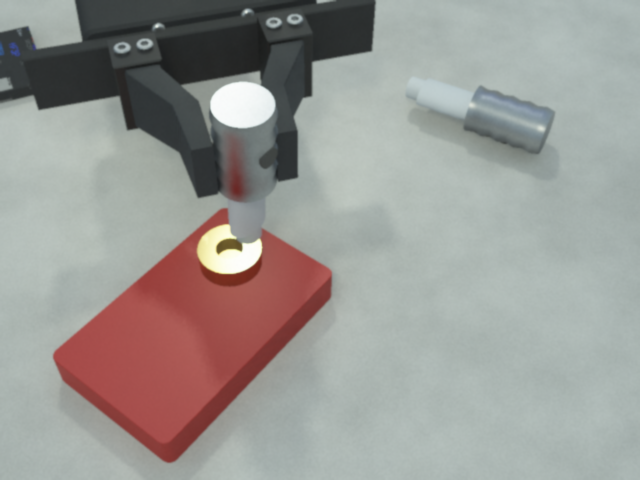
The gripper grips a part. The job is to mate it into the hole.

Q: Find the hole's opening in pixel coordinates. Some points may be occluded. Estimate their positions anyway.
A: [229, 248]
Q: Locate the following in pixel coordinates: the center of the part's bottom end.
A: [248, 234]
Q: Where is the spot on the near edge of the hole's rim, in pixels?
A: [230, 259]
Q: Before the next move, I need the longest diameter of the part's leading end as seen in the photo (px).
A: 25
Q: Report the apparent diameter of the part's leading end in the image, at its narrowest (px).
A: 20
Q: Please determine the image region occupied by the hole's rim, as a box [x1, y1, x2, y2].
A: [215, 237, 243, 259]
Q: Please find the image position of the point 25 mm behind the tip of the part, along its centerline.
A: [246, 191]
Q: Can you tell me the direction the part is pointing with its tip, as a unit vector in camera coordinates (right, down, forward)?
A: [-0.04, 0.60, 0.80]
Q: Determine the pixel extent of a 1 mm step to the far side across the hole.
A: 2.0
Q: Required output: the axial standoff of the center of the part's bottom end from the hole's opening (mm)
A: 0.9
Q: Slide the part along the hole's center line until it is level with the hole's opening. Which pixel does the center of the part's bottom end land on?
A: [248, 235]
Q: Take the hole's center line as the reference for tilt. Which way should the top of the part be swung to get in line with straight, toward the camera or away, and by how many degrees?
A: Away from the camera, 4.3°
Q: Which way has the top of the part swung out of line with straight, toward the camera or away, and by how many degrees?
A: Toward the camera, 4.3°
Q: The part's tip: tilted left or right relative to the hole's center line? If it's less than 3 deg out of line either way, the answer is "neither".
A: neither
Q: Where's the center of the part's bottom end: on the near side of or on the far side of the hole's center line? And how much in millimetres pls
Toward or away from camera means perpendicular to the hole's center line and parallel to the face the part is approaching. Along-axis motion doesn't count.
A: 5.3 mm to the far side
